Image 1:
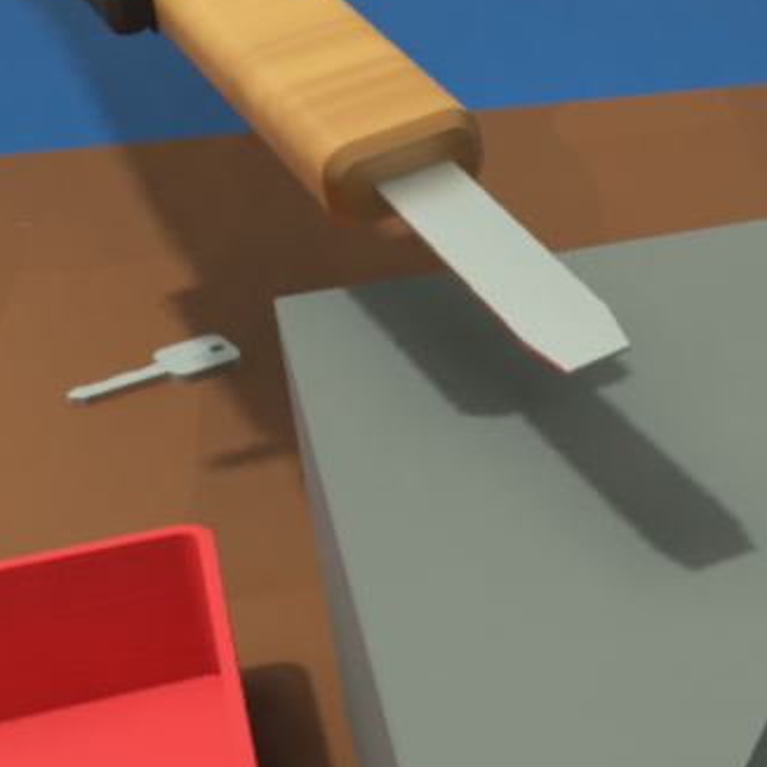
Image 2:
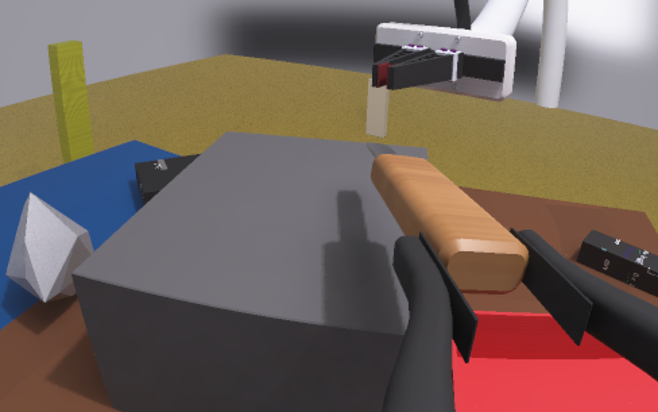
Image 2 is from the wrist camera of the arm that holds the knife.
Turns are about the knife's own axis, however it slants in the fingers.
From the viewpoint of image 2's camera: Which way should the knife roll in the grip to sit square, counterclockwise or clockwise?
counterclockwise

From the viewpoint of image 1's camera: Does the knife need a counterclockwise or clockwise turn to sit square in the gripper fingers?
clockwise
